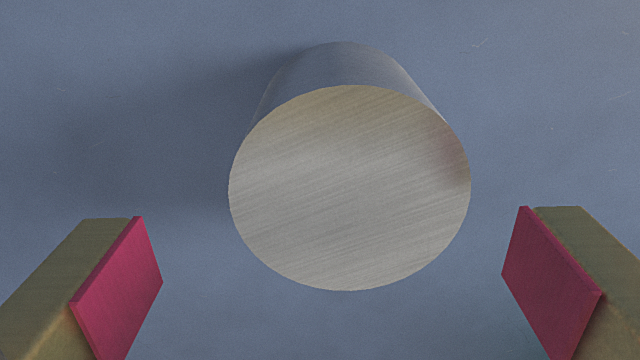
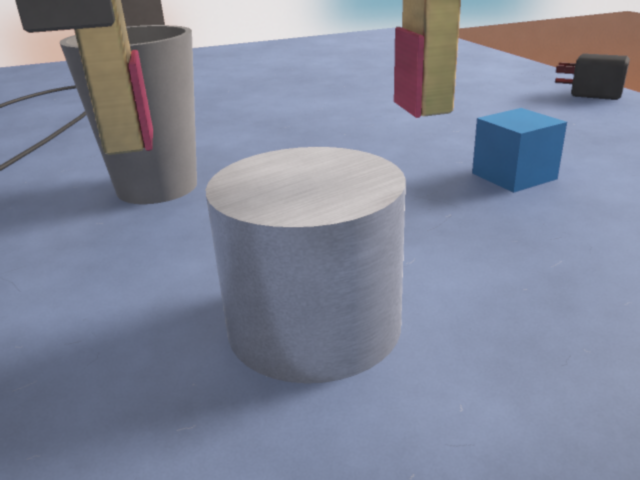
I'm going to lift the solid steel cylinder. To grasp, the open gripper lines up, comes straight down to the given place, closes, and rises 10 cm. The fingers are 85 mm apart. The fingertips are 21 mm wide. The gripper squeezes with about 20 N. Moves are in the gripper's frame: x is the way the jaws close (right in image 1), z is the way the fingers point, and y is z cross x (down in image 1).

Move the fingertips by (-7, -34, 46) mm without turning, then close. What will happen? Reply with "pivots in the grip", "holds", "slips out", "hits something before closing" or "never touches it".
slips out

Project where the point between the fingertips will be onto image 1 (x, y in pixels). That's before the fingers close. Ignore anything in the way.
(301, 58)

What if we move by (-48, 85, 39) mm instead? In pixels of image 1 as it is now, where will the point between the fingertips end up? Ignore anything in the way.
(224, 340)

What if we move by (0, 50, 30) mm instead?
(331, 299)
